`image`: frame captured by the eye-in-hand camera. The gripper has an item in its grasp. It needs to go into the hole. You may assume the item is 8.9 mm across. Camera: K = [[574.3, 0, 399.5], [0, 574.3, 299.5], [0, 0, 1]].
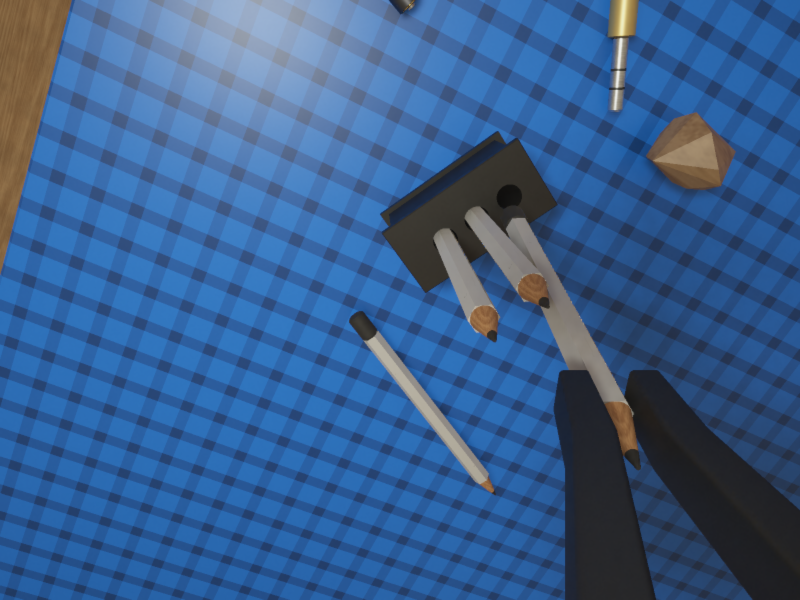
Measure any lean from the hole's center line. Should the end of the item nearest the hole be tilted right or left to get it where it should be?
left

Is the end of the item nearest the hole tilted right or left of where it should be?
right

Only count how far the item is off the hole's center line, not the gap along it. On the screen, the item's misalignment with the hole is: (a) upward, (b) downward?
(b) downward

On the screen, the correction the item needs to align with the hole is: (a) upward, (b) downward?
(a) upward

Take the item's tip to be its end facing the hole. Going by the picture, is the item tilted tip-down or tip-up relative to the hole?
tip-up

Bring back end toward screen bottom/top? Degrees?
Toward screen top, 8°

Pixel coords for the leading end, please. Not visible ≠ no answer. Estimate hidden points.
(511, 215)

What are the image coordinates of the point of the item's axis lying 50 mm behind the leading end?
(539, 271)

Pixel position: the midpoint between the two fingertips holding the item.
(605, 391)

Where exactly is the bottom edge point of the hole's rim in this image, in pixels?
(508, 209)

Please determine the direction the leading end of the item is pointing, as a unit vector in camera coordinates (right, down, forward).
[0.00, -0.47, 0.88]

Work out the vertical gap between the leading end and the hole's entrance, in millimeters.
9.2 mm

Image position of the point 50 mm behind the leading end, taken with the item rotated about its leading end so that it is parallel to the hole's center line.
(550, 250)

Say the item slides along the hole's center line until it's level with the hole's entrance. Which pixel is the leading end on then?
(506, 210)
